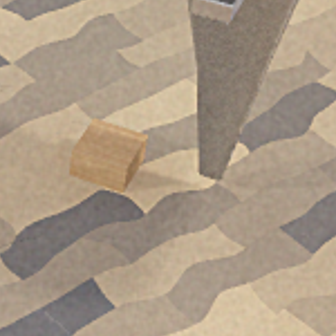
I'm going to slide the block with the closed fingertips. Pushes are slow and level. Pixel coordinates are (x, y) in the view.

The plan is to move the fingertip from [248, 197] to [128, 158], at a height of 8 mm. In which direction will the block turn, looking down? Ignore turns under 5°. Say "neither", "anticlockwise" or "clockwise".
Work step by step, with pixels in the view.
In the view, it goes mostly left.
The center of mass is at [108, 155].
The push's line passes through the center of mass.
Pushing left, through the center of mass, slides it with almost no turn.
Answer: neither
